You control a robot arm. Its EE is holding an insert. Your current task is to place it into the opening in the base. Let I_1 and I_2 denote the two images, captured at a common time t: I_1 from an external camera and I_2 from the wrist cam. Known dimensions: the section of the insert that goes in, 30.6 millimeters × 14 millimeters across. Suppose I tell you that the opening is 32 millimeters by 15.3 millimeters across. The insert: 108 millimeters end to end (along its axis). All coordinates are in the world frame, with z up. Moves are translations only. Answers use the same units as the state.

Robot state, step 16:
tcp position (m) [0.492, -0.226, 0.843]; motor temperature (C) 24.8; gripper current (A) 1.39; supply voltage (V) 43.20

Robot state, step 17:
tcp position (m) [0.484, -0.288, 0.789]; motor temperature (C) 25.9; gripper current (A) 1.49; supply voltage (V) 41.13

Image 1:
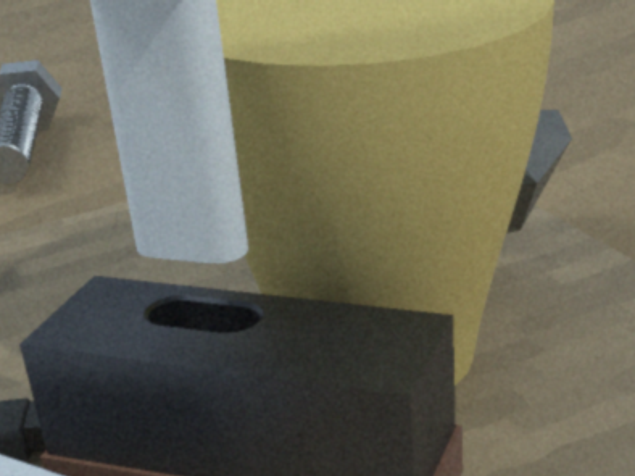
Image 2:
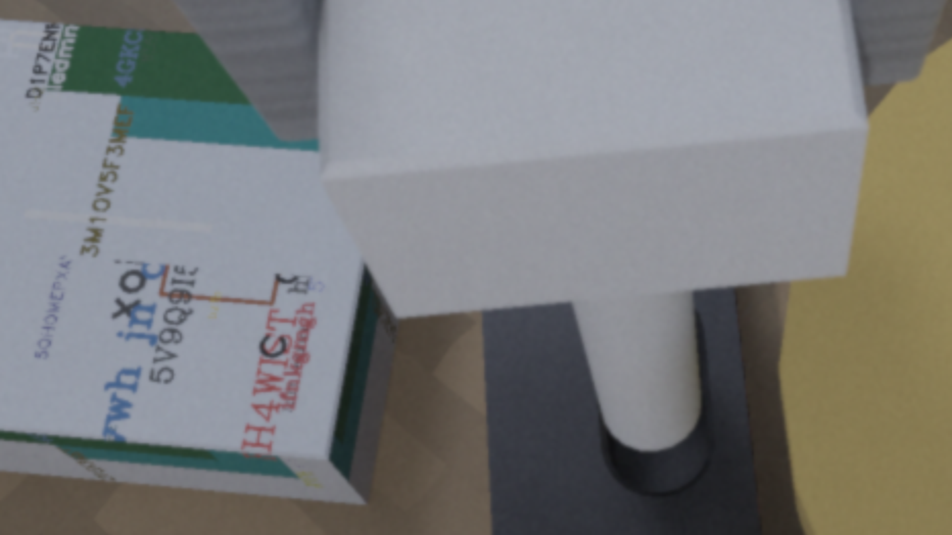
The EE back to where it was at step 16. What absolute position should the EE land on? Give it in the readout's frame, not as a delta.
[0.492, -0.226, 0.843]
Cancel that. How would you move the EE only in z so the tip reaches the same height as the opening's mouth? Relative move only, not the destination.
[0.000, 0.000, -0.020]
